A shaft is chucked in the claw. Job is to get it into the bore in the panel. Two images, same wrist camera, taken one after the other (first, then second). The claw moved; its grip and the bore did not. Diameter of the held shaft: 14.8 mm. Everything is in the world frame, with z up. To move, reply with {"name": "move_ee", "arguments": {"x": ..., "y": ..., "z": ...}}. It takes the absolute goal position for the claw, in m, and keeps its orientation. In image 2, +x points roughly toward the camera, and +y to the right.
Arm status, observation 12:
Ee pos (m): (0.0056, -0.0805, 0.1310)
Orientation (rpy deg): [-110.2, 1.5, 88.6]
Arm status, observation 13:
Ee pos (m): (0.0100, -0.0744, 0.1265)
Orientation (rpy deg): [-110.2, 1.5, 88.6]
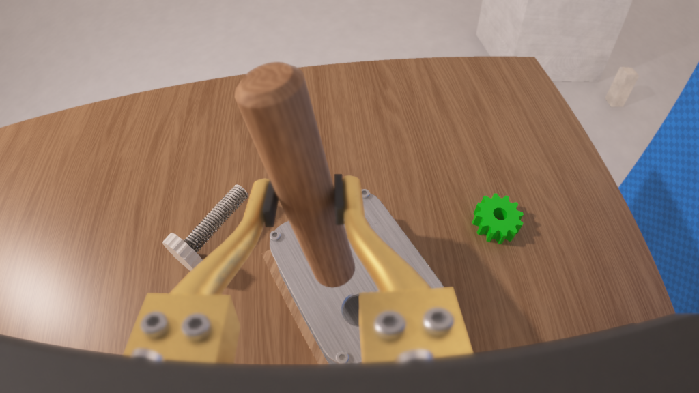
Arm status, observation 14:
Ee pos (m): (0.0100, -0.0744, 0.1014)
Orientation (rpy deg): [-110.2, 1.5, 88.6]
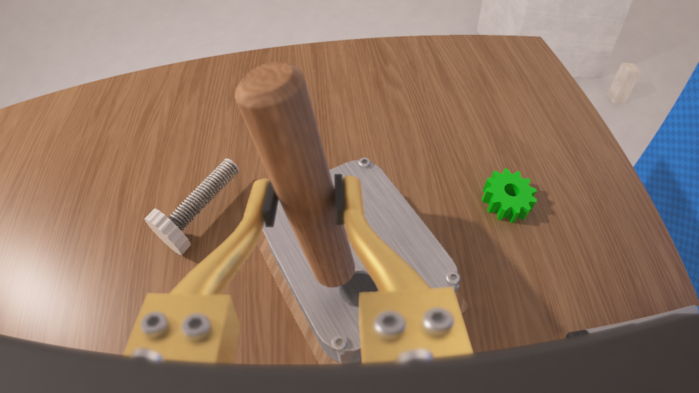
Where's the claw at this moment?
(0.0100, -0.0744, 0.1014)
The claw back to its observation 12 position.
{"name": "move_ee", "arguments": {"x": 0.0056, "y": -0.0805, "z": 0.1310}}
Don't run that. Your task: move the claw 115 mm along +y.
{"name": "move_ee", "arguments": {"x": 0.0100, "y": 0.0406, "z": 0.1014}}
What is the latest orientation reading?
[-110.2, 1.5, 88.6]
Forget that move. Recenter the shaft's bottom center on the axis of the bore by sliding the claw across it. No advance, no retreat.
{"name": "move_ee", "arguments": {"x": 0.0101, "y": -0.0655, "z": 0.1014}}
